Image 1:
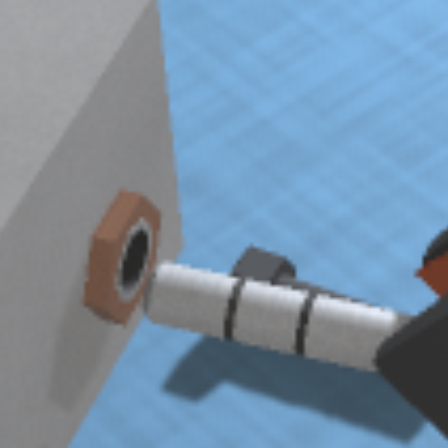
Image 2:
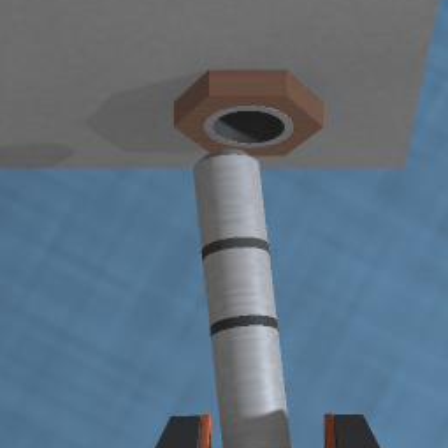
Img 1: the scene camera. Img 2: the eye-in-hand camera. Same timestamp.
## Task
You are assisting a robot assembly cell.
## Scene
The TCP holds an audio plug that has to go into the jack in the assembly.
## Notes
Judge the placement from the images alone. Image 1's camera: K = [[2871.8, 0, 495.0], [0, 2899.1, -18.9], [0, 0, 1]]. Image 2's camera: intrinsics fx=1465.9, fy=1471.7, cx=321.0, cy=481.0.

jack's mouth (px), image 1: (134, 260)
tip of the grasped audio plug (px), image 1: (149, 290)
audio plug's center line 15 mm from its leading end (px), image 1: (289, 320)
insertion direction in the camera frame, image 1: [-0.95, -0.20, 0.24]
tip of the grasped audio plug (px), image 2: (224, 158)
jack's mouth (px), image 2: (248, 127)
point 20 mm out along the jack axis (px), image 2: (249, 326)
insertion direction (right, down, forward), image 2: [-0.02, -0.97, 0.23]
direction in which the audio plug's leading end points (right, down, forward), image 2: [-0.12, -0.98, 0.16]
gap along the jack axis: 2.6 mm
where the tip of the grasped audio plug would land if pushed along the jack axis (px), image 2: (224, 133)
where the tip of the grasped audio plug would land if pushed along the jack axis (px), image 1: (126, 284)

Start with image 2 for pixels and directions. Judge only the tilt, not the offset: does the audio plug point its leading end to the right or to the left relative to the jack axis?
left

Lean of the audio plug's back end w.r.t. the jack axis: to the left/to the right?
right

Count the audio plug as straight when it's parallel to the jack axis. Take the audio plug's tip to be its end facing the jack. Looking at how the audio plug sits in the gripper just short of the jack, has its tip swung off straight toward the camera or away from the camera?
Its tip has swung 4° toward the camera.

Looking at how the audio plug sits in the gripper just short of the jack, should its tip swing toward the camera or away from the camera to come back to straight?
Its tip should swing 4° away from the camera.

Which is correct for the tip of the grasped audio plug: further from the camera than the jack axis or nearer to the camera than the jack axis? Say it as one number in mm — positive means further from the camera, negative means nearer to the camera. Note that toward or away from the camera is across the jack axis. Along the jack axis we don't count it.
1.3

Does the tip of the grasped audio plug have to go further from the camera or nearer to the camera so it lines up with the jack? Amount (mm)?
1.3 mm nearer

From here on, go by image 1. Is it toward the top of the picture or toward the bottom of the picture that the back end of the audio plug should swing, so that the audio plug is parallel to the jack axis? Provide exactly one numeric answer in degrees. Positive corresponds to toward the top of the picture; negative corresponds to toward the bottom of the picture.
-2

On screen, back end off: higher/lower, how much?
Higher, 2°
